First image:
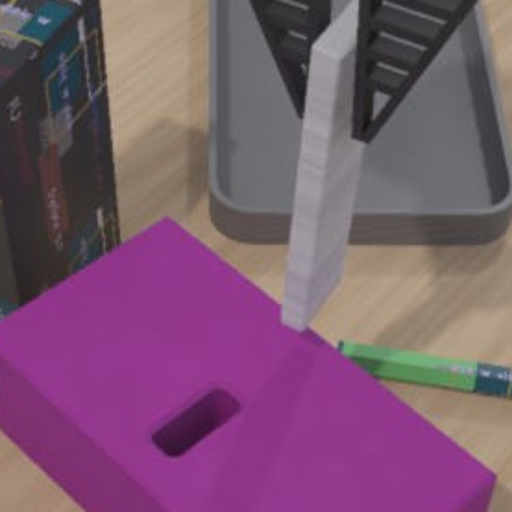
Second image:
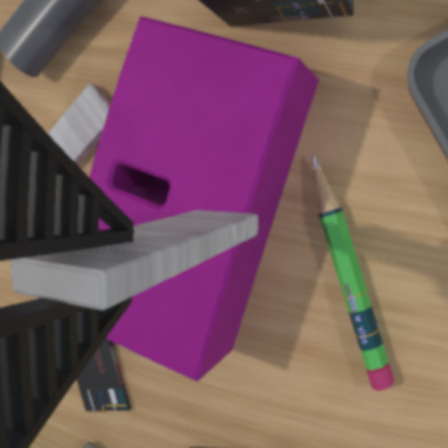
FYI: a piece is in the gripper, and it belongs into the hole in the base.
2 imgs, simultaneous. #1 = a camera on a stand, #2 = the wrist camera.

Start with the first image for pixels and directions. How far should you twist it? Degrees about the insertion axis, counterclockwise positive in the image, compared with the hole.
-16
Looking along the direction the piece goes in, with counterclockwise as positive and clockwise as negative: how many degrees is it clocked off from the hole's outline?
16°
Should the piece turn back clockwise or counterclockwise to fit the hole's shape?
clockwise
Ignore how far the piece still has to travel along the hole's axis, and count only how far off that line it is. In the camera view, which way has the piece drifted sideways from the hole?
To the right
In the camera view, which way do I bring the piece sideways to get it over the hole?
To the left
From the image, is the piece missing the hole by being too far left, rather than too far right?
No
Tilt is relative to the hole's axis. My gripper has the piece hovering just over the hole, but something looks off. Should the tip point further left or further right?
Further right.
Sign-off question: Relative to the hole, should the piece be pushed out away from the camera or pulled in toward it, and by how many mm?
In toward the camera, 28 mm
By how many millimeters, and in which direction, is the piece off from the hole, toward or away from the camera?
28 mm away from the camera
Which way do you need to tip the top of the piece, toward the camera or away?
away
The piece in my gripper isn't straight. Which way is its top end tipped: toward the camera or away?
Toward the camera.
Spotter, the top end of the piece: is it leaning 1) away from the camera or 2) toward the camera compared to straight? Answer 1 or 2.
2
